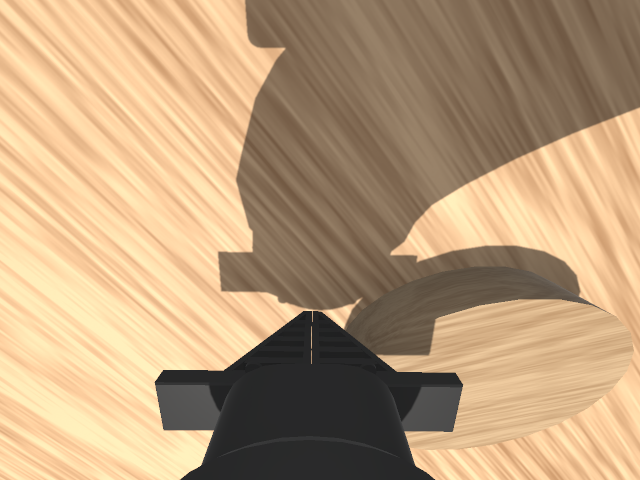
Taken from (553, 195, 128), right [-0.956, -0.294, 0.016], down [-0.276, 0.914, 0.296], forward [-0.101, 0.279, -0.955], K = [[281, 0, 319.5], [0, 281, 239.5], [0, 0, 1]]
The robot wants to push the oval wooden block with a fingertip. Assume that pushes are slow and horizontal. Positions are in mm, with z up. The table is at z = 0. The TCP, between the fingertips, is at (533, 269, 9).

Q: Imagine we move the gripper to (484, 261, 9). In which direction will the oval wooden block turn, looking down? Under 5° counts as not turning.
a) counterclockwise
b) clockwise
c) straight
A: c

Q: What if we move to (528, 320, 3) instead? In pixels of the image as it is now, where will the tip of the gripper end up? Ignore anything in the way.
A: (293, 389)
